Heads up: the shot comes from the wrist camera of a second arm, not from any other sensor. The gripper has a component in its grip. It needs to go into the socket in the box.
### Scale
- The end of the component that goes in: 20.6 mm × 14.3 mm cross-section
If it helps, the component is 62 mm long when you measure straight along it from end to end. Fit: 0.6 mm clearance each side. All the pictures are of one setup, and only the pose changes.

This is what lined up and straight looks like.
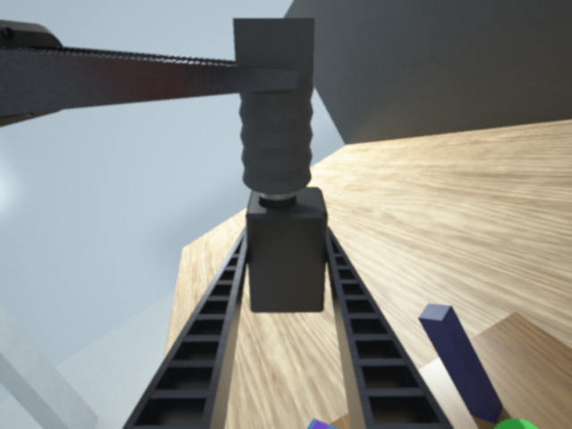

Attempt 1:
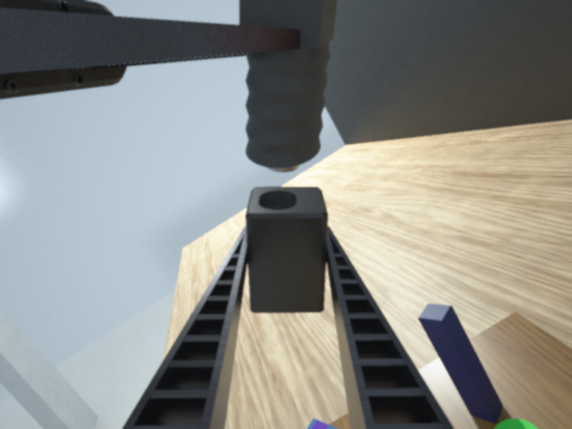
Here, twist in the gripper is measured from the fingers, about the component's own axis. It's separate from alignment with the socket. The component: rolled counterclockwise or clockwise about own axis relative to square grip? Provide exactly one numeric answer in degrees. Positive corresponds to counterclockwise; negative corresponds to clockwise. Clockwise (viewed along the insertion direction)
0

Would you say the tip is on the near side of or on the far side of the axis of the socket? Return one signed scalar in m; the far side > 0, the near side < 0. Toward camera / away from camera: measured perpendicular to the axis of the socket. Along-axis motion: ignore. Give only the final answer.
+0.001

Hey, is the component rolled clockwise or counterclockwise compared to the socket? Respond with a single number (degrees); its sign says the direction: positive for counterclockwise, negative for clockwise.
-14
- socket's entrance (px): [277, 199]
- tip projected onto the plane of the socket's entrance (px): [283, 199]
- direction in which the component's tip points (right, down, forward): [-0.06, 0.86, 0.50]

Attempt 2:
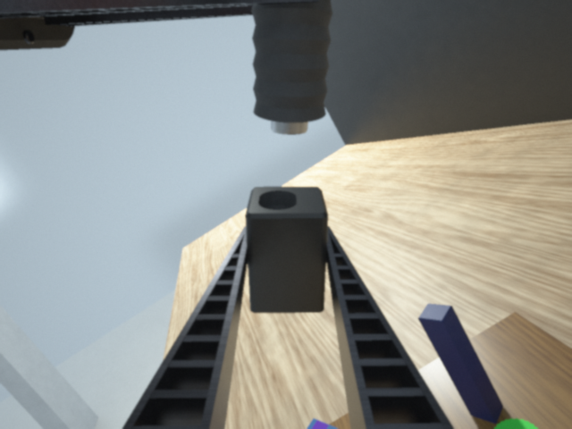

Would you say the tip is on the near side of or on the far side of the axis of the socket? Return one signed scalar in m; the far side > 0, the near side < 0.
+0.004

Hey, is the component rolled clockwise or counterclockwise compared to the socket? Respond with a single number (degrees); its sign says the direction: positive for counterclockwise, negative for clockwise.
0
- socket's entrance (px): [277, 199]
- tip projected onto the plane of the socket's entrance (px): [289, 195]
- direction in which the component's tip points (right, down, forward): [-0.03, 0.91, 0.42]

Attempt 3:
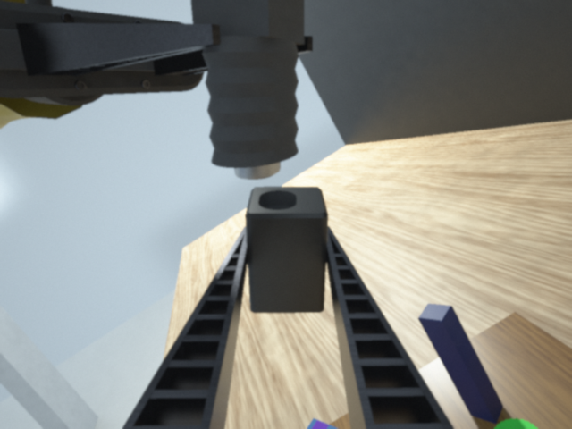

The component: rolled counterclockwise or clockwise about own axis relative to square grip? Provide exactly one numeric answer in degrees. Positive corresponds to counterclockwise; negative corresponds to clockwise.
+20

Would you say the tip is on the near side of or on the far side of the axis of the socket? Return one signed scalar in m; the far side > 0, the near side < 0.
-0.009

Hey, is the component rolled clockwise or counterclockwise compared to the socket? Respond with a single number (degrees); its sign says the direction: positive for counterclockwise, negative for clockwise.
-21
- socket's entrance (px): [277, 199]
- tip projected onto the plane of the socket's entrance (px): [259, 208]
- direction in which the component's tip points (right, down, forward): [0.01, 0.94, 0.34]

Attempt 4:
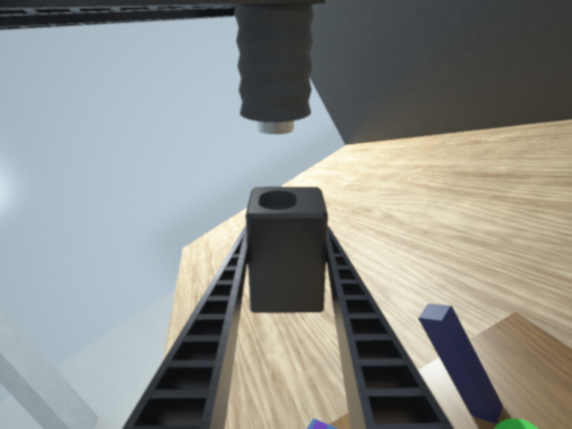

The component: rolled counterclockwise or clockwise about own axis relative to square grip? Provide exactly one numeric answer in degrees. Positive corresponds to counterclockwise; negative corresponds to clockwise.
-26

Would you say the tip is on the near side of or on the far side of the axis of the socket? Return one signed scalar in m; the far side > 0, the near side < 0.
+0.007

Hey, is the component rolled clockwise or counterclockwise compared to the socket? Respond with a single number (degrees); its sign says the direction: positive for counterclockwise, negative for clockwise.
0
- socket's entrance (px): [277, 199]
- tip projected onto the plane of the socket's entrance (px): [276, 194]
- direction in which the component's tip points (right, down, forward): [0.00, 0.91, 0.41]
